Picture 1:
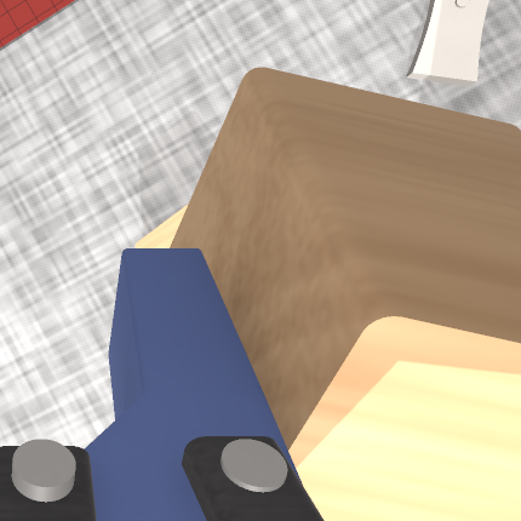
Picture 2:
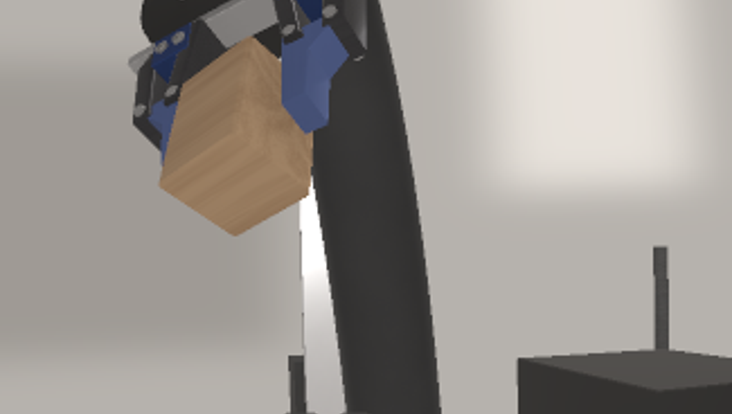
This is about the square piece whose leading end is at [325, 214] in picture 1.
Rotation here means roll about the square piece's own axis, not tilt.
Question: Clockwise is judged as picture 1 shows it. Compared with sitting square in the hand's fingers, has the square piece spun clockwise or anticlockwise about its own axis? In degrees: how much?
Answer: 12° clockwise

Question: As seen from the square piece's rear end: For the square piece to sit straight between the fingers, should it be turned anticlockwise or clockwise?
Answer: Anticlockwise

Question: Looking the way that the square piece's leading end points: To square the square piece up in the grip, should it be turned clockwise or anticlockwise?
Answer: Anticlockwise
